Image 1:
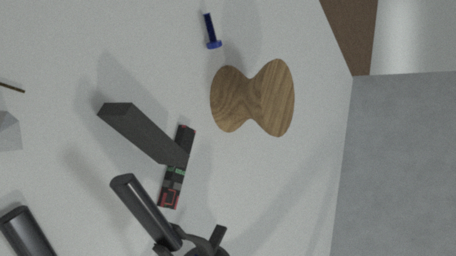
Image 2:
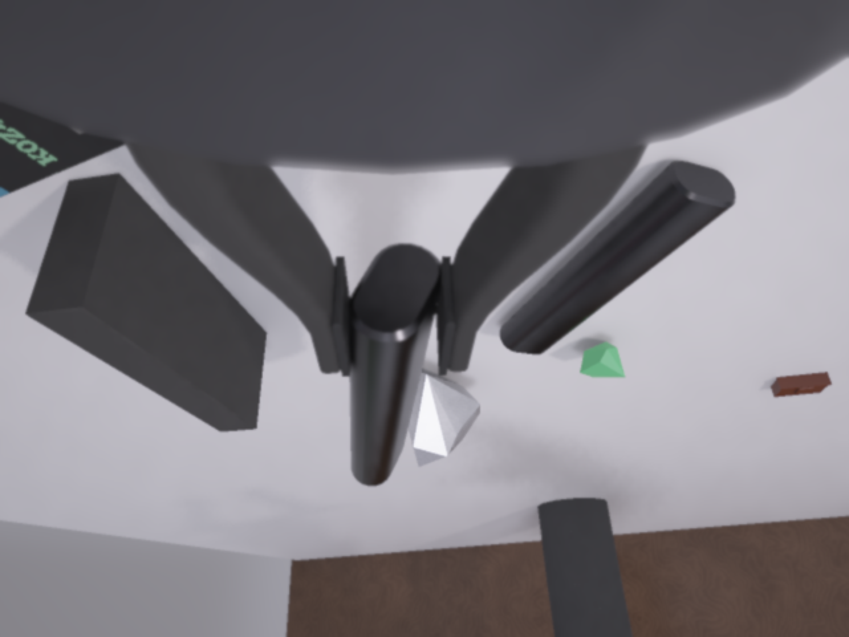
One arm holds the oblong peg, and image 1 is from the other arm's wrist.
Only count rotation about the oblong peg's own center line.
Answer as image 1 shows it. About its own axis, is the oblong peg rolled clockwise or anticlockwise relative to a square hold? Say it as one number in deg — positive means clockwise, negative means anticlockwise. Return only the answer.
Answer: -26
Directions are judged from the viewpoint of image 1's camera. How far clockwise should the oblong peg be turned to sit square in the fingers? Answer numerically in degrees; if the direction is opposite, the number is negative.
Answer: 26
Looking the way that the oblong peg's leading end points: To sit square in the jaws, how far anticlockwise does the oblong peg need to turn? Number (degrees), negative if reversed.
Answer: 26
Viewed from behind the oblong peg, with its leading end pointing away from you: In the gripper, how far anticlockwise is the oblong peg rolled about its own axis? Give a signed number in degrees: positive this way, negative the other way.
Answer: -26
